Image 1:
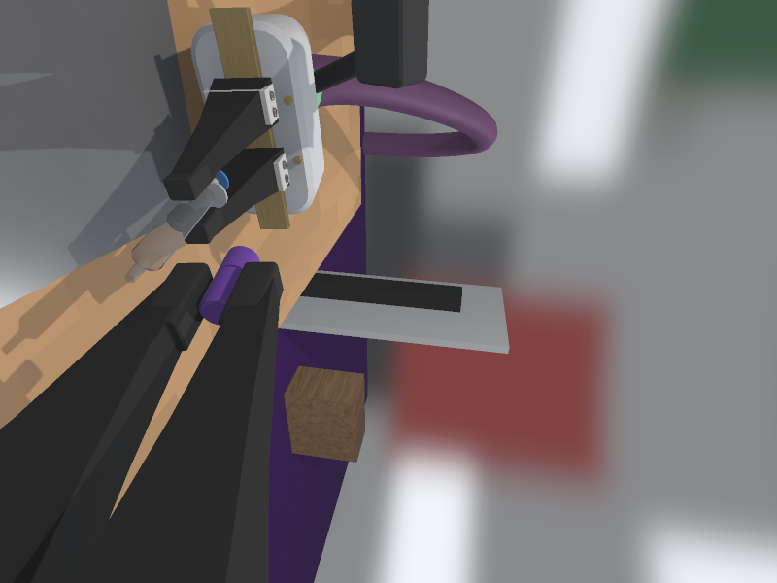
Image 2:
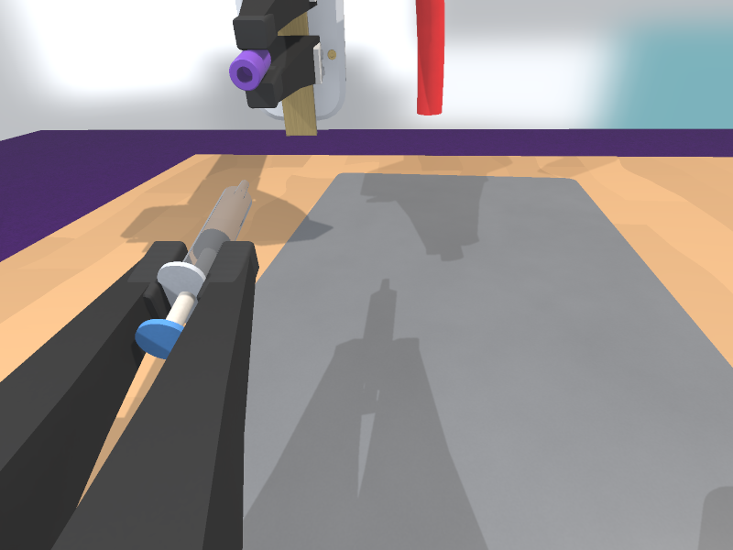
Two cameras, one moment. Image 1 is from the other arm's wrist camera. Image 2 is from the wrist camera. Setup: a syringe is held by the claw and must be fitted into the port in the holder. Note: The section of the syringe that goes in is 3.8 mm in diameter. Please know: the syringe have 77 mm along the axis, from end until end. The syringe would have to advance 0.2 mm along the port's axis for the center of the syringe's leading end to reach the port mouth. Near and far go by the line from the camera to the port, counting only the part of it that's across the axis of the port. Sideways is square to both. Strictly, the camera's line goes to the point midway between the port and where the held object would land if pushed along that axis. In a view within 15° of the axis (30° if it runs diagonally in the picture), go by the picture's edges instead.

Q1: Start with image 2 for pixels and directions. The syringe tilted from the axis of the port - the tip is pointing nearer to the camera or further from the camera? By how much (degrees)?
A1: nearer, 1°
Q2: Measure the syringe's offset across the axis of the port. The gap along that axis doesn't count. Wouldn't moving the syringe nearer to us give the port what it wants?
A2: Yes
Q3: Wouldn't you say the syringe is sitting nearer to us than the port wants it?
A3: No
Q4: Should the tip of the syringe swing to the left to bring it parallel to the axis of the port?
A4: yes
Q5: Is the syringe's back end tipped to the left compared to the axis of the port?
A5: yes
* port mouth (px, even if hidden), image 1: x=243, y=258
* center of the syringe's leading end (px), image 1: x=129, y=278
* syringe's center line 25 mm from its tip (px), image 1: x=165, y=238
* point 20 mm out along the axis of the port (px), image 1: x=260, y=224
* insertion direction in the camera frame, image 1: [0.00, 0.64, -0.77]
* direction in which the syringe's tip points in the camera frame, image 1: [0.00, 0.60, -0.80]
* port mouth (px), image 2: x=244, y=75
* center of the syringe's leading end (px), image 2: x=245, y=183
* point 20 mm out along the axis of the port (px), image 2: x=230, y=93
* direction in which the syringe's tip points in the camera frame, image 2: [-0.01, -0.64, 0.77]
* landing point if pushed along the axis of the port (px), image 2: x=245, y=183
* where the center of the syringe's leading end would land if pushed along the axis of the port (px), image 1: x=129, y=279
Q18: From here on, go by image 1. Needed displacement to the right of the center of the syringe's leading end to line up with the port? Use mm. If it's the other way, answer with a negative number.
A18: 23.2
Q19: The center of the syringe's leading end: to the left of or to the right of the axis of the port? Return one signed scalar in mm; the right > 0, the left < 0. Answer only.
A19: -23.2
